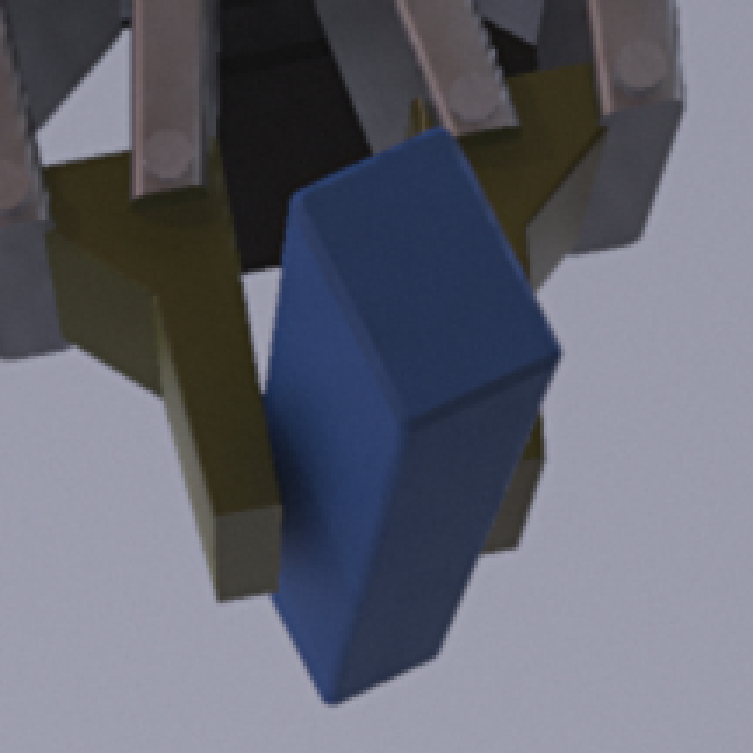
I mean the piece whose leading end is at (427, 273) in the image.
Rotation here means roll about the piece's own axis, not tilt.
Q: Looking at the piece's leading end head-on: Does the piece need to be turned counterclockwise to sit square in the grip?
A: No

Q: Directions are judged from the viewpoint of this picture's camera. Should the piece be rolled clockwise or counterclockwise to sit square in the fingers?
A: Clockwise

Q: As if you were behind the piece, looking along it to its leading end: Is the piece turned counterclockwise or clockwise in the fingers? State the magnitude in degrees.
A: Clockwise, 16°
